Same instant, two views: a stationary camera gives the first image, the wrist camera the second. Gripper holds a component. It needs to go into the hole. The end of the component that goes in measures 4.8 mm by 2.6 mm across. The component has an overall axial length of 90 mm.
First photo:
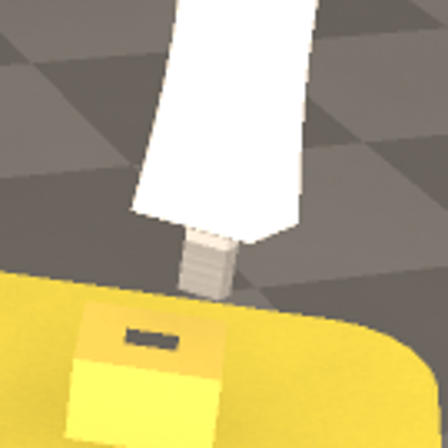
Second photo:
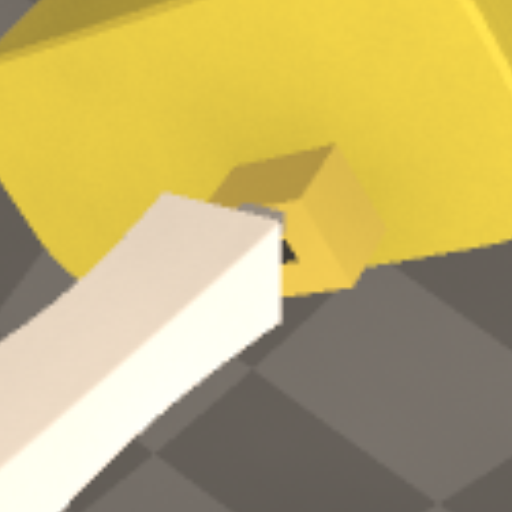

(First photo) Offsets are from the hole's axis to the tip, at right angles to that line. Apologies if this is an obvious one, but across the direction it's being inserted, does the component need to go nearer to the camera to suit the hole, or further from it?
nearer
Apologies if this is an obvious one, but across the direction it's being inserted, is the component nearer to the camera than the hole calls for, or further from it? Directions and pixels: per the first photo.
further
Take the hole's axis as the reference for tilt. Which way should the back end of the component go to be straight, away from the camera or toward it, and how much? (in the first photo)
Toward the camera, 11 degrees.
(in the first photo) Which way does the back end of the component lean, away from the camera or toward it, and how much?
Away from the camera, 11 degrees.
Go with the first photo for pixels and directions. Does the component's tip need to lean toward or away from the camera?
It needs to lean away from the camera.
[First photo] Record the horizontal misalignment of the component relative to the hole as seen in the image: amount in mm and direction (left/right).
4.7 mm right
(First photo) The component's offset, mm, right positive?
4.7 mm
